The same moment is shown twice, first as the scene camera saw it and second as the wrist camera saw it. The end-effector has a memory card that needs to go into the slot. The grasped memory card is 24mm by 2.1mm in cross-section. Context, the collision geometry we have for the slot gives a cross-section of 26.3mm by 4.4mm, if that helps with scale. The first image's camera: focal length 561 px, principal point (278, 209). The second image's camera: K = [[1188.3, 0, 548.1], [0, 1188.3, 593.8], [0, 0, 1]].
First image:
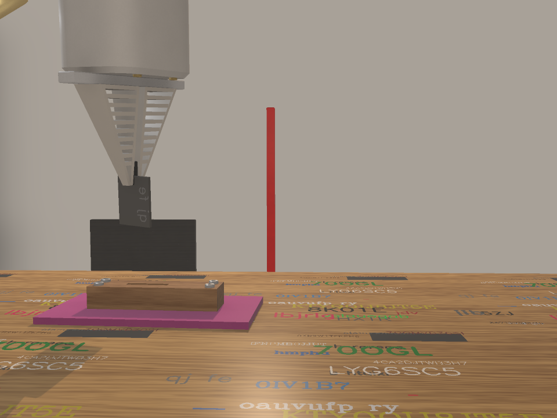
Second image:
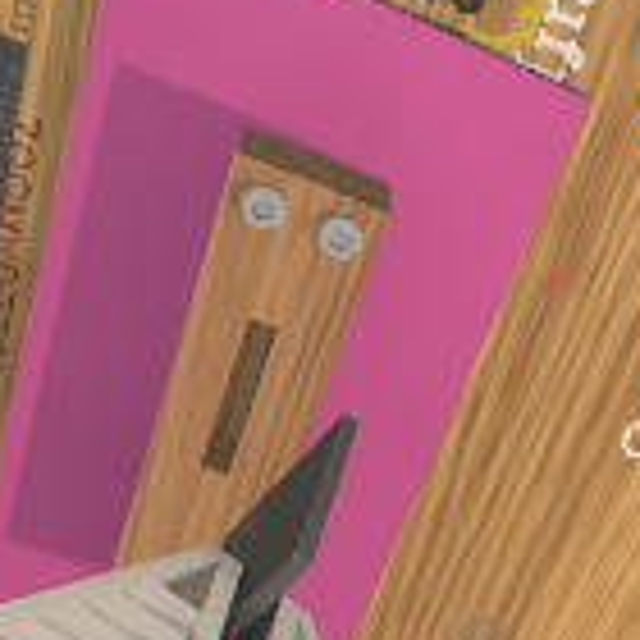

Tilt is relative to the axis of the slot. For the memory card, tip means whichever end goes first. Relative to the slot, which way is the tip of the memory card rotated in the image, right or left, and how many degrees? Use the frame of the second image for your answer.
Right, 7 degrees
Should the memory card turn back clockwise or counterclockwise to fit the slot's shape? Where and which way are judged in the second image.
counterclockwise
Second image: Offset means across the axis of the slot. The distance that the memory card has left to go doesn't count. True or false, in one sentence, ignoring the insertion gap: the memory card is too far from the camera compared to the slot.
False, it is not too far from the camera.
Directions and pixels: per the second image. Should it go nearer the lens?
No
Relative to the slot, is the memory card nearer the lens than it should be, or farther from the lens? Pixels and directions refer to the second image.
Nearer
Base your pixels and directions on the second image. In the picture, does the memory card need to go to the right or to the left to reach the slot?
It needs to go to the left.
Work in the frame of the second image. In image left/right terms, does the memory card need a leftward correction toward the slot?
Yes
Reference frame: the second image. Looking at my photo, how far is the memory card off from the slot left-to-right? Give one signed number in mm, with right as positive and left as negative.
+9.1 mm
